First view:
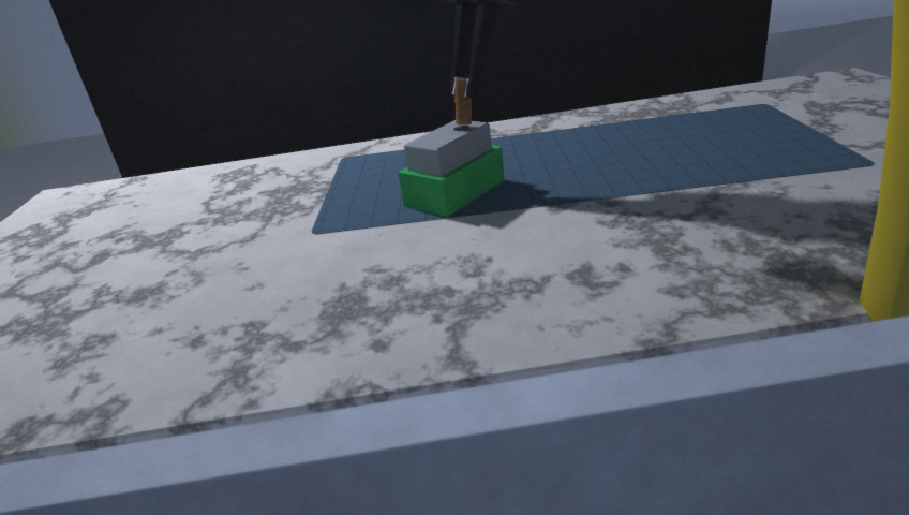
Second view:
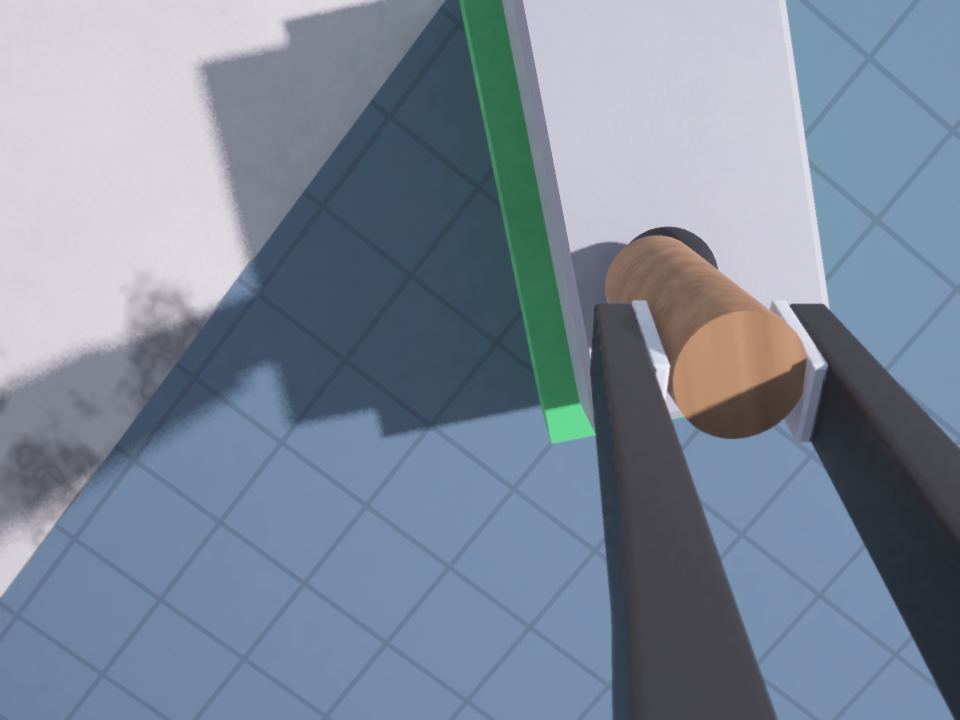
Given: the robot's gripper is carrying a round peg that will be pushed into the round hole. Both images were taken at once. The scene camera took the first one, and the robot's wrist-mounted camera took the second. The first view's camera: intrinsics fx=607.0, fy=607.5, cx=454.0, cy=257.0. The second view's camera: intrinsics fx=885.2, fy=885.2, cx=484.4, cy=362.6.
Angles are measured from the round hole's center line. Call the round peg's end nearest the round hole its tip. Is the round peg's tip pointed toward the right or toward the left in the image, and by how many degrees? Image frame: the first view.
Toward the left, 6°
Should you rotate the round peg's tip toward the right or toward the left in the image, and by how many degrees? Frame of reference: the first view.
Toward the right, 6°
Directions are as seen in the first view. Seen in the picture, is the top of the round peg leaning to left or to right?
right
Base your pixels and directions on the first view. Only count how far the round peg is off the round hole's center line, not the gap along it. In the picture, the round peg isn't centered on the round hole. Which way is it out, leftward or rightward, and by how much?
Rightward, 2.3 mm
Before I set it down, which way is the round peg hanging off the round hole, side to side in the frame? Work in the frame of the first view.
Right
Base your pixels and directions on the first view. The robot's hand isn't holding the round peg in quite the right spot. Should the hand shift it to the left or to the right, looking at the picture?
It should shift it to the left.
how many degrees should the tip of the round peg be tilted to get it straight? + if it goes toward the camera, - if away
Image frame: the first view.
-9°
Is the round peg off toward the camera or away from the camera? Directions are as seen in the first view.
toward the camera
